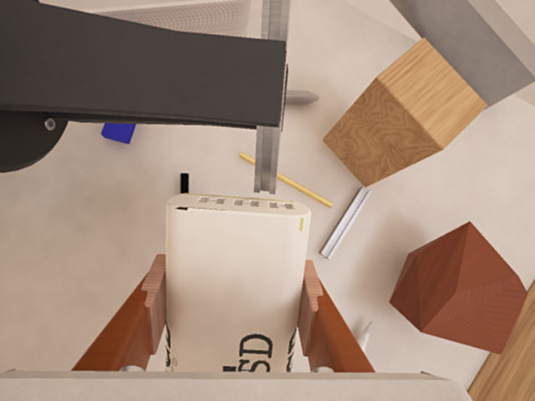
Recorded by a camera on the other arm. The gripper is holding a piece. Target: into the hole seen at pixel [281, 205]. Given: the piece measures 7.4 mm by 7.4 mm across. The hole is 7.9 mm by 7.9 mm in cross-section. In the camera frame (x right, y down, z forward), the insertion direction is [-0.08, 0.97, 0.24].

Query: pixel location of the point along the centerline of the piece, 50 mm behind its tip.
(275, 28)
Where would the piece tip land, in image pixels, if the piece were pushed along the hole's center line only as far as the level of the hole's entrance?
(264, 198)
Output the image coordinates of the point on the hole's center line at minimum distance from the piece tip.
(281, 195)
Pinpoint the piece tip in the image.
(265, 189)
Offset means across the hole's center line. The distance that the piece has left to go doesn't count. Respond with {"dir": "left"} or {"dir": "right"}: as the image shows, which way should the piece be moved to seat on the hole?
{"dir": "right"}
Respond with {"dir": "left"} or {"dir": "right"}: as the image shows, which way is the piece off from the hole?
{"dir": "left"}
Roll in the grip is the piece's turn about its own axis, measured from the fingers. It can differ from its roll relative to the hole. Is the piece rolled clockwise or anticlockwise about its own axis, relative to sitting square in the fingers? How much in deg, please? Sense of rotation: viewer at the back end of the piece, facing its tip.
0°
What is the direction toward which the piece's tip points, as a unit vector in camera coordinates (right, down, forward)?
[-0.06, 0.91, 0.40]
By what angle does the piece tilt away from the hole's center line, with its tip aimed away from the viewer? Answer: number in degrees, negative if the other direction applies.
+10
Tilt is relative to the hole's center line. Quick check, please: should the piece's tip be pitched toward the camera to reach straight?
Yes
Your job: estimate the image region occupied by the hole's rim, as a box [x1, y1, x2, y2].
[268, 201, 293, 209]
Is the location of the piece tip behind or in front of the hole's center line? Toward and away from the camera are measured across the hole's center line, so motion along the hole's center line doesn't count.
Behind
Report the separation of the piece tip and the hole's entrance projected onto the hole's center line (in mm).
3.1 mm
